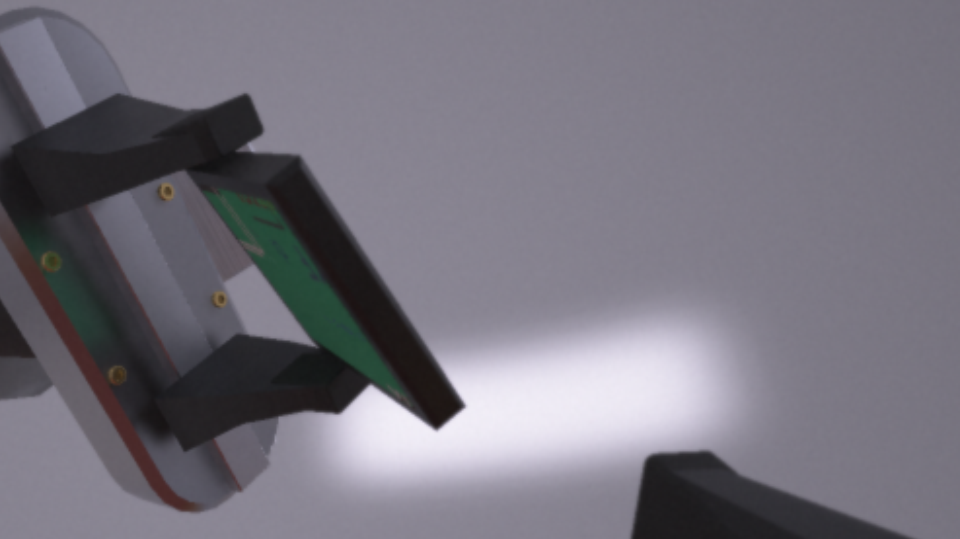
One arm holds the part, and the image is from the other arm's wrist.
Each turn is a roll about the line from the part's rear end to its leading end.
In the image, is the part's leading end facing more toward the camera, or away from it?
toward
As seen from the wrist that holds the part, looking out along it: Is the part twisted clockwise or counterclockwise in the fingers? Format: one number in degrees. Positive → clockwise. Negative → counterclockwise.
+11
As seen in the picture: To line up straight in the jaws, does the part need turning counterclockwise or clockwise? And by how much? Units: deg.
11° clockwise
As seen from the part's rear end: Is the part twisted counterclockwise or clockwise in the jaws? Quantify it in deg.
11° clockwise
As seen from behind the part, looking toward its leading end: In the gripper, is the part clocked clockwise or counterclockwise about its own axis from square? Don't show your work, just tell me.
clockwise
